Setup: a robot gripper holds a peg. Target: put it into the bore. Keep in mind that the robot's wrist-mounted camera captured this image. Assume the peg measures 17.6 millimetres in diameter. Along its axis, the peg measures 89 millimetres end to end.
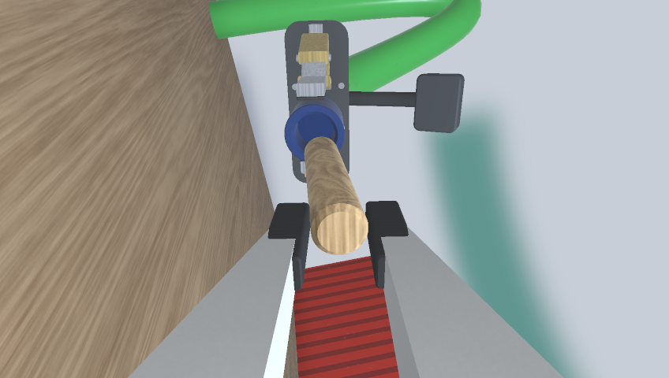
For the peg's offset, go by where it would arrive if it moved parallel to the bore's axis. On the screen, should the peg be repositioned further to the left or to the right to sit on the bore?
It should be repositioned further to the left.
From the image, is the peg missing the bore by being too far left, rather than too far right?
No
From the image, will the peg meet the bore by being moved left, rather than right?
Yes
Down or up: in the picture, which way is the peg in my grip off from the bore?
down
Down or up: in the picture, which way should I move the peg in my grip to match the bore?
up
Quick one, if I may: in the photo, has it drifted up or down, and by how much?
Down, 6.8 mm
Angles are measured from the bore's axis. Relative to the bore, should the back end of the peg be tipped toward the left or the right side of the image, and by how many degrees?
Toward the left side, 6 degrees
